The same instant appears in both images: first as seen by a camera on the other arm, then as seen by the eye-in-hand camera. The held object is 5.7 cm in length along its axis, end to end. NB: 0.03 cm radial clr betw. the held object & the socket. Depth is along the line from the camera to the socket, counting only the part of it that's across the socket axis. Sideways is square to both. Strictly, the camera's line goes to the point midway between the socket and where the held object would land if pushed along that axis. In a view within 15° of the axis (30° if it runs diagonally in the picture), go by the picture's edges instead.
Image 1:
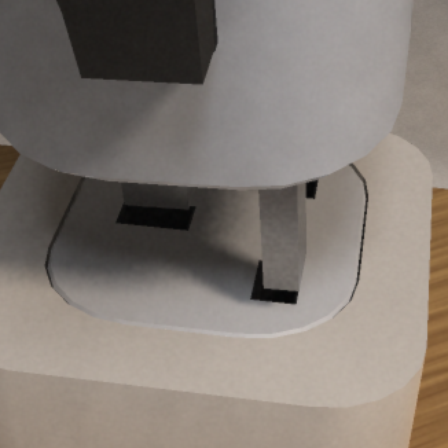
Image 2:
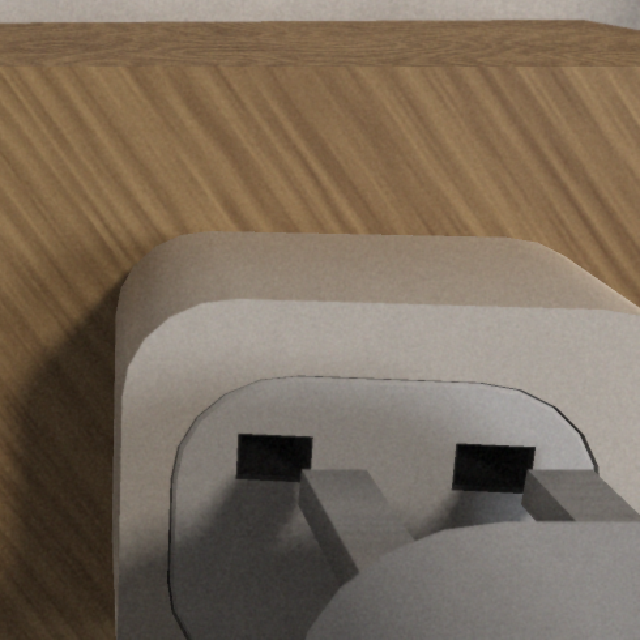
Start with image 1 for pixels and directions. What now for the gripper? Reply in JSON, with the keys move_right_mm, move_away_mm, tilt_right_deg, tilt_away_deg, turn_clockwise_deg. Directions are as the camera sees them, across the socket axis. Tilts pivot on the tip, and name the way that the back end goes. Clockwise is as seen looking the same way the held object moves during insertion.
{"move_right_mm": -0.8, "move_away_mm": 3.8, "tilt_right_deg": 4, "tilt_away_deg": 6, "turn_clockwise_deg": -1}
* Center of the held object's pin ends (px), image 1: [220, 203]
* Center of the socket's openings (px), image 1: [213, 220]
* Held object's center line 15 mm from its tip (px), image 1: [211, 100]
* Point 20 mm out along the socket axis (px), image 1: [214, 77]
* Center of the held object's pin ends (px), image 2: [429, 565]
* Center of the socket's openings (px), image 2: [375, 543]
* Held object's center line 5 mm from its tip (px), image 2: [453, 601]
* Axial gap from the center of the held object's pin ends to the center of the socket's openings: 5.2 mm
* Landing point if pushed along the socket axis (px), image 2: [412, 533]
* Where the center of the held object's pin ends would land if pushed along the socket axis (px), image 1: [220, 238]
